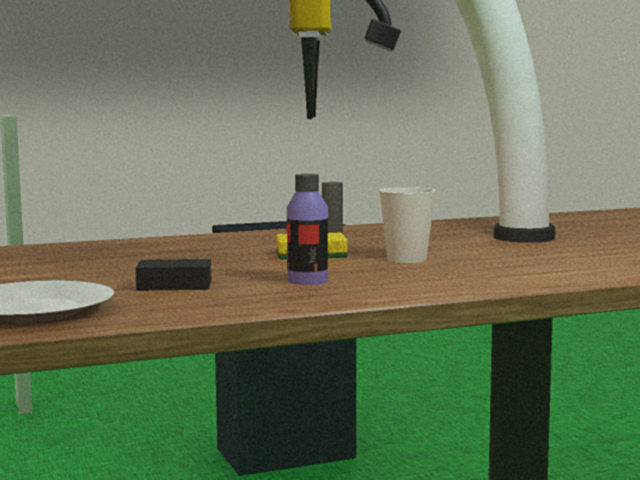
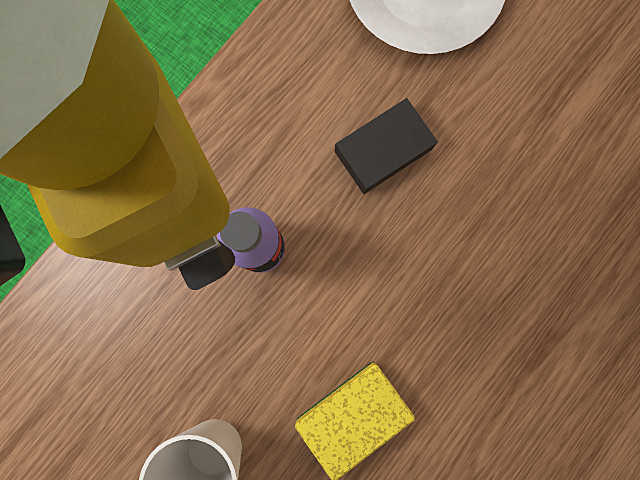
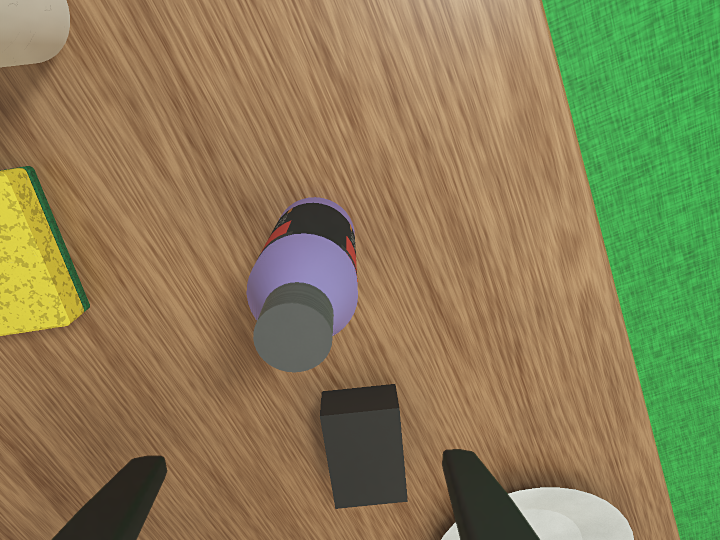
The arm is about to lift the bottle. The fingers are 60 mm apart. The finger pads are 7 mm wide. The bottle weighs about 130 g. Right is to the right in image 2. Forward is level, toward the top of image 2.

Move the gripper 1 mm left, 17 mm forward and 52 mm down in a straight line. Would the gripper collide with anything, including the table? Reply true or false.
false
